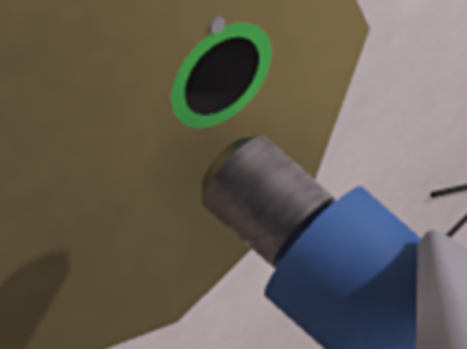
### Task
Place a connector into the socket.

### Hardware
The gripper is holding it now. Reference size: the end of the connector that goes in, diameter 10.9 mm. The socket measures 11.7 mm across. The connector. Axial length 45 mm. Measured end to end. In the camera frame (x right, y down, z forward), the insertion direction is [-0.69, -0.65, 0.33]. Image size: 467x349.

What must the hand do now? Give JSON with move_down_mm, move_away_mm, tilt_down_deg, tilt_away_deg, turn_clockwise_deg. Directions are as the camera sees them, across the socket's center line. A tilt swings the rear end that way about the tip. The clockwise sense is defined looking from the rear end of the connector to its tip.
{"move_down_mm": -7.4, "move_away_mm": 5.9, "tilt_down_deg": 2, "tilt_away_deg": -17, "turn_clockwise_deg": 0}
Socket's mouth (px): (222, 76)
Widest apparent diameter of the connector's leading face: 65 px
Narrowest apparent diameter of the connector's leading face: 19 px
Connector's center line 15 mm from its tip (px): (320, 247)
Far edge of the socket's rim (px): (242, 96)
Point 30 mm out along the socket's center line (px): (381, 223)
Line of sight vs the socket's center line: 53 deg
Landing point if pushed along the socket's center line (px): (159, 99)
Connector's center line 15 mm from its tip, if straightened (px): (308, 242)
